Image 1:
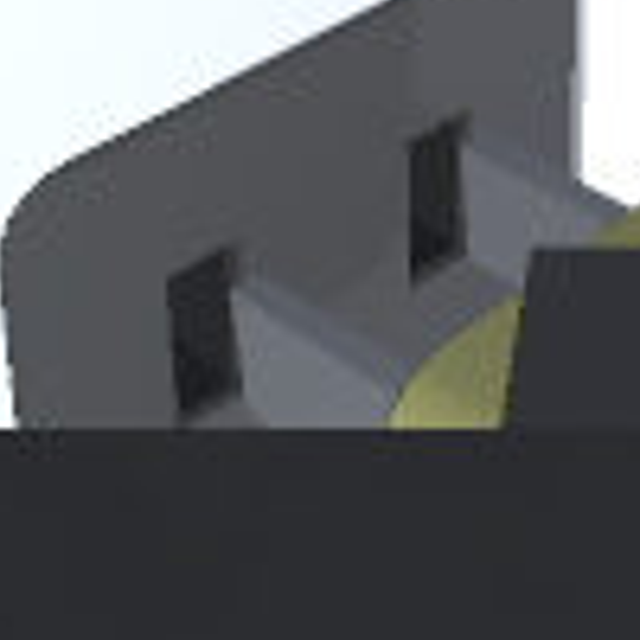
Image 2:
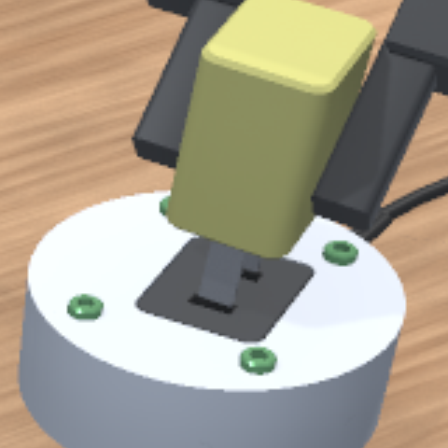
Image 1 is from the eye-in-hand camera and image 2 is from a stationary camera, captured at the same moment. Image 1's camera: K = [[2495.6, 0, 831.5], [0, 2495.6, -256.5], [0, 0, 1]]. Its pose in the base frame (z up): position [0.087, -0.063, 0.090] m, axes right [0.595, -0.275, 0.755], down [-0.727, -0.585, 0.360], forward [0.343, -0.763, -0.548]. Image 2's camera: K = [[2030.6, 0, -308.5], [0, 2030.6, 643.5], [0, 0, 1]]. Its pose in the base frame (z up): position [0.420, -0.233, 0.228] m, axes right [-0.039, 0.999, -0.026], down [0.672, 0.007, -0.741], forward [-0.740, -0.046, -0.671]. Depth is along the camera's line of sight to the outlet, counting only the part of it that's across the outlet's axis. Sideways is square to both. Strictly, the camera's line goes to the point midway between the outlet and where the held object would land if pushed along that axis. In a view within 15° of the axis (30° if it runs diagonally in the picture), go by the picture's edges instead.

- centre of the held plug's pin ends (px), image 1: x=364, y=262
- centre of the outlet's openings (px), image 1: x=328, y=265
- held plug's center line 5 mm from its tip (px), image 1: x=444, y=310
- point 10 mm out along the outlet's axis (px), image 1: x=485, y=380
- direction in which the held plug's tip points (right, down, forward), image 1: [-0.78, -0.28, 0.56]
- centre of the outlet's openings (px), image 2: x=225, y=287
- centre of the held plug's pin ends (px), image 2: x=228, y=283
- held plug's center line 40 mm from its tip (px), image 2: x=277, y=89
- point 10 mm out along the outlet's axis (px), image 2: x=234, y=240
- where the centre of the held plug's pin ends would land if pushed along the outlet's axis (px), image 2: x=227, y=290
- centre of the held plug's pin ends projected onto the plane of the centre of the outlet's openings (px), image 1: x=341, y=246
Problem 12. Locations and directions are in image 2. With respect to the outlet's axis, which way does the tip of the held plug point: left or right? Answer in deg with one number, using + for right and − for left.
-3
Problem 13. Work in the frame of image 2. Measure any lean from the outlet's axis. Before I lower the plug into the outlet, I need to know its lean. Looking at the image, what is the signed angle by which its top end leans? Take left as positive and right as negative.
-3°
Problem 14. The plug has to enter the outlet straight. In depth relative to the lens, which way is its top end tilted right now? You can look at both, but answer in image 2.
Toward the lens
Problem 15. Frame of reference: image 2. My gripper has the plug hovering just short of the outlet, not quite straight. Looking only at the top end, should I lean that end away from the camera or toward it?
Away from the camera.
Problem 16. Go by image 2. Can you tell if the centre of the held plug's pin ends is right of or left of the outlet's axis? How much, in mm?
right, 0.4 mm
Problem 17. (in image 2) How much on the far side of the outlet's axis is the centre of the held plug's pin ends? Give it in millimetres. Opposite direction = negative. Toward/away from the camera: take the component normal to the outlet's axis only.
-0.9
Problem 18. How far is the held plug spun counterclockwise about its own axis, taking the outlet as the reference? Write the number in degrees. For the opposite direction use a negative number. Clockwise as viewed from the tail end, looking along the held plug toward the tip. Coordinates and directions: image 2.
1
